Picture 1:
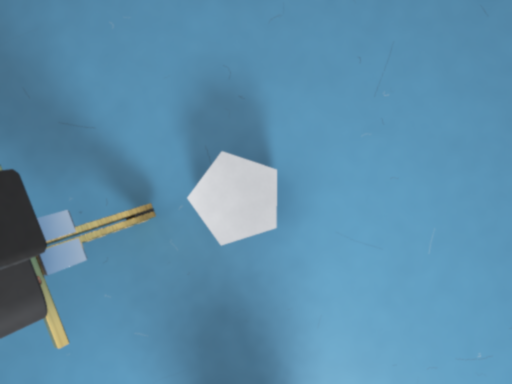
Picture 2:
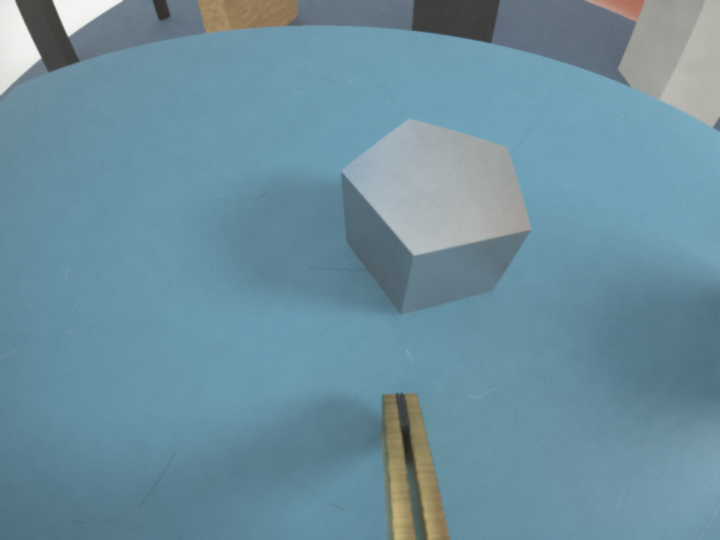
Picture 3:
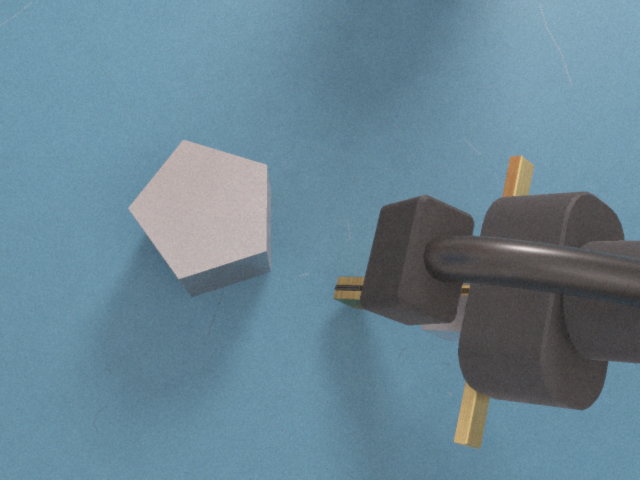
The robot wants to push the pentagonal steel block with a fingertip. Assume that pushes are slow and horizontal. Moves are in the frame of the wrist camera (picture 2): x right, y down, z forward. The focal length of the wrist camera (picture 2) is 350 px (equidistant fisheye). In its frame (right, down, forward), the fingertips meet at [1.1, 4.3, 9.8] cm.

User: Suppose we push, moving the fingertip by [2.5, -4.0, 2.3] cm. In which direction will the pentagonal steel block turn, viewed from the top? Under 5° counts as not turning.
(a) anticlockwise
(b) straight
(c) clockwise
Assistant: a

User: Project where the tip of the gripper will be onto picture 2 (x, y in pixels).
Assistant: [461, 277]

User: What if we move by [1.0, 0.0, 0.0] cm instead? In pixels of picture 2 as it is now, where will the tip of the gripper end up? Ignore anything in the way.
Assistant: [429, 412]
